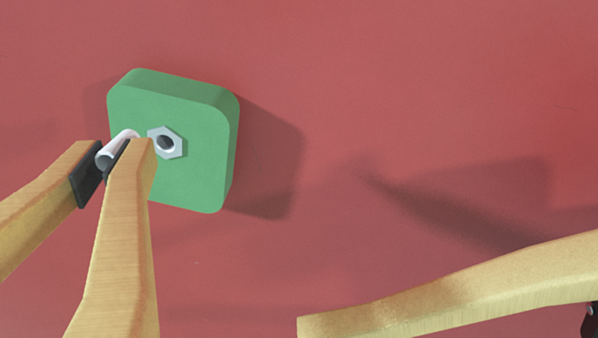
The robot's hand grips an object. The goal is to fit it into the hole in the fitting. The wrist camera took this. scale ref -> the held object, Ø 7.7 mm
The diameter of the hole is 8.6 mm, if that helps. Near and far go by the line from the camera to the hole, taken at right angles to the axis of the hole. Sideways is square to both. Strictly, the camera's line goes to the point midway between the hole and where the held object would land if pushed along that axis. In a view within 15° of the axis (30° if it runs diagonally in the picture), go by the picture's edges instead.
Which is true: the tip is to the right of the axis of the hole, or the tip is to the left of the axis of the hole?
Left

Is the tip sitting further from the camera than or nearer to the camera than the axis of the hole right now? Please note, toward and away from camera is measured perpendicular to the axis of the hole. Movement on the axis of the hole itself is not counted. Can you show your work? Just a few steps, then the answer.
Tip at [130, 138], hole at [164, 143]
Gap along the axis ≈ 31.3 mm
Pushed straight in, it lands at [163, 98]
Its miss has a component of 36.6 px nearer to the camera
Scale that way ≈ 1.73 px/mm
Offset = 36.6 / 1.73 = 21.2 mm
So: Nearer

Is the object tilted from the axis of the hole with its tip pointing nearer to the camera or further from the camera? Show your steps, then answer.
Tip at [130, 138]
20 mm back along its center line: [106, 161]
If it were straight, that would be at [103, 172]
The difference has a component of 9.7 px nearer to the camera
At about 2.05 px/mm, that's 9.7 / 2.05 = 4.7 mm
Its back end leans asin(4.7 / 20) = 14° that way, so its tip points further from the camera
So: Further

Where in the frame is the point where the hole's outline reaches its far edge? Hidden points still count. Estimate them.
[160, 148]

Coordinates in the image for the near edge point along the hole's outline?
[169, 137]

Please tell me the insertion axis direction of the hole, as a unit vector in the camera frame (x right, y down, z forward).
[0.15, -0.62, 0.77]

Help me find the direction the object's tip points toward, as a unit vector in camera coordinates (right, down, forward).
[0.04, -0.44, 0.90]

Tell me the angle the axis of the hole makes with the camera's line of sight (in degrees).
43
